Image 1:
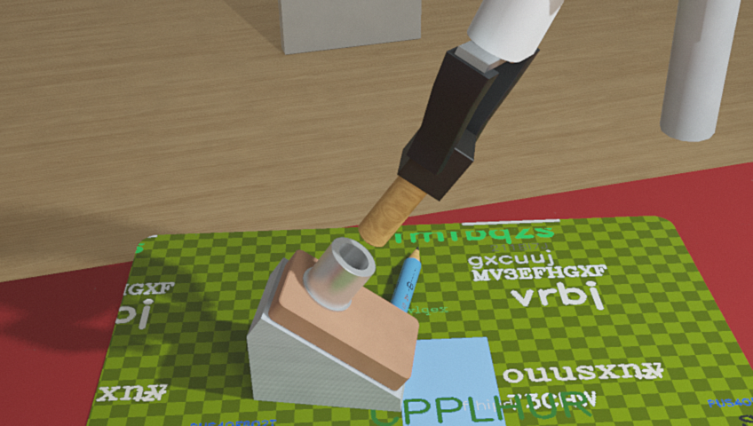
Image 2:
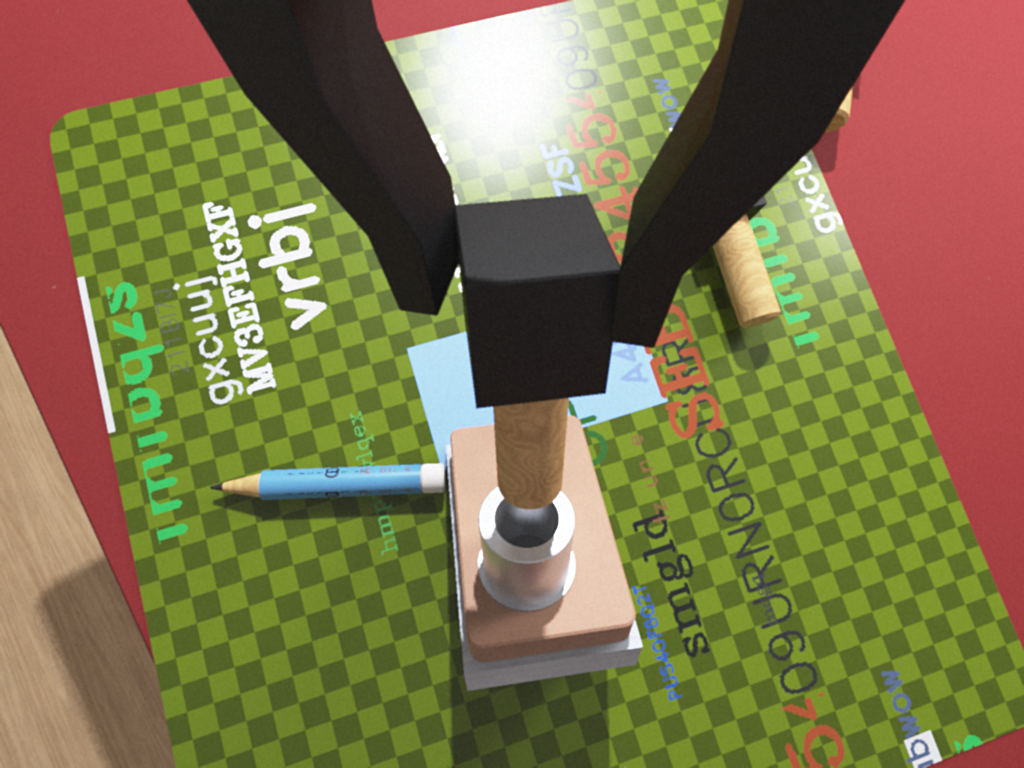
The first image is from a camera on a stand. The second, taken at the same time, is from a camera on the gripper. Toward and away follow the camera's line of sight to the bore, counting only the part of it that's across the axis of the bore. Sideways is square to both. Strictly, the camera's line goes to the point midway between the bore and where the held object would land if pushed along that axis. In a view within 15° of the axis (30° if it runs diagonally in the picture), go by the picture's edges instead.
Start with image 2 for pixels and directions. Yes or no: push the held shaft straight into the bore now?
No. Move the held shaft 0.9 mm to the left. Then slide it straight in.
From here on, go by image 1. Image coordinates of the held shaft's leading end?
(370, 236)
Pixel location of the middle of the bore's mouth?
(353, 256)
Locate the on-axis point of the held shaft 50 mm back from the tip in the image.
(413, 184)
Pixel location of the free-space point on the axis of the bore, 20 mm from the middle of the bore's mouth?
(370, 236)
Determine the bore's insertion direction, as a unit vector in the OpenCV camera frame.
[-0.54, 0.66, 0.51]
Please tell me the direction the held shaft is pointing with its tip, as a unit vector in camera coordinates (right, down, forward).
[-0.55, 0.66, 0.51]
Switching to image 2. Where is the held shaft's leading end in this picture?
(529, 484)
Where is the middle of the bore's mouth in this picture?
(526, 517)
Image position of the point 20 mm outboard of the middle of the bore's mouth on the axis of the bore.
(526, 485)
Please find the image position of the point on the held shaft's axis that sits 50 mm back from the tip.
(530, 378)
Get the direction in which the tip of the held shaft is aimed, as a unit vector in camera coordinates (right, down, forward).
[0.02, 0.69, 0.72]
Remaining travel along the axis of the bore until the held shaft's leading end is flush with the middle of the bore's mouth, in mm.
20.9 mm
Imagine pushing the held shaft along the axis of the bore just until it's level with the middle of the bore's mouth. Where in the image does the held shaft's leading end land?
(529, 518)
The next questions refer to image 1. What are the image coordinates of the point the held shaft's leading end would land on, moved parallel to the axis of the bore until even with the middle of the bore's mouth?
(353, 257)
